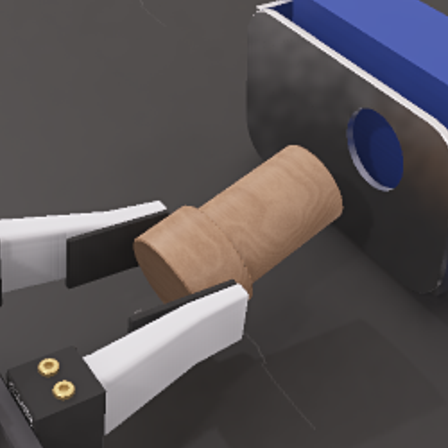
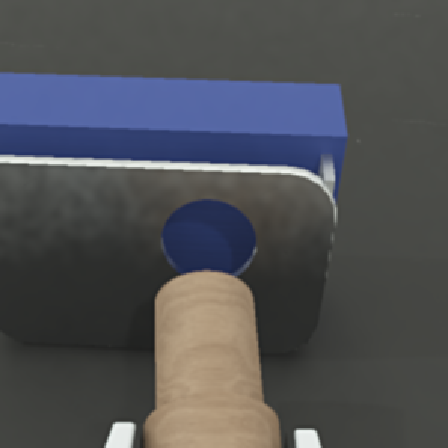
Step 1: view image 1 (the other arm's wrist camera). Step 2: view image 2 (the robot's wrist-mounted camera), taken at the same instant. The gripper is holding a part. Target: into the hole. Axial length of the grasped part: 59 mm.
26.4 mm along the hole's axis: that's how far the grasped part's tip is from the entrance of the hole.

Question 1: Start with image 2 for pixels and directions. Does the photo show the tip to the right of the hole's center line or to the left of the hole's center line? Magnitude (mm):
0.4 mm right
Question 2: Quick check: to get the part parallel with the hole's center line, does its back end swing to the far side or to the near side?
near side
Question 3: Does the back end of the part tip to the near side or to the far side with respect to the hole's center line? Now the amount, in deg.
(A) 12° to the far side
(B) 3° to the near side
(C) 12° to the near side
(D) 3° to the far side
A
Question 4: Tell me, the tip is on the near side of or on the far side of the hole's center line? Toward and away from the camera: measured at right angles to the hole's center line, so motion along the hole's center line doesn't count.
far side
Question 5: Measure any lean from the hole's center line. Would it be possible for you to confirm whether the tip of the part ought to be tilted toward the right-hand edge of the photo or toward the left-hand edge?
It ought to be tilted toward the right-hand edge.
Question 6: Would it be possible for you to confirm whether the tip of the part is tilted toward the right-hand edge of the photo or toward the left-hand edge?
It is tilted toward the left-hand edge.
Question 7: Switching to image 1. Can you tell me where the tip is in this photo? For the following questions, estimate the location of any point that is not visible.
(312, 182)
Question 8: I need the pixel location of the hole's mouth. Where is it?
(374, 149)
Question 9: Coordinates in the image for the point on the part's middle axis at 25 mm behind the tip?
(254, 224)
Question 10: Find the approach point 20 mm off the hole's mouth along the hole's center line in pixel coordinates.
(327, 168)
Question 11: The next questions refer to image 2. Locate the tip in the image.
(204, 305)
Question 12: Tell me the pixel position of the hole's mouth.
(208, 243)
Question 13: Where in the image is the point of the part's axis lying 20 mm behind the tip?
(207, 362)
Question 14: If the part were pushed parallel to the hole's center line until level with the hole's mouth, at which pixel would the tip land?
(209, 251)
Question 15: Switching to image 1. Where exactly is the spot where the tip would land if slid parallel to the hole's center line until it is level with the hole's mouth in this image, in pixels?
(373, 157)
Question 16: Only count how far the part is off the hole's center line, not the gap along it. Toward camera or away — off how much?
1.9 mm away from the camera.
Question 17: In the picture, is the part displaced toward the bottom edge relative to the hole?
Yes
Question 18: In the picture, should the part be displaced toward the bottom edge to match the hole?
No
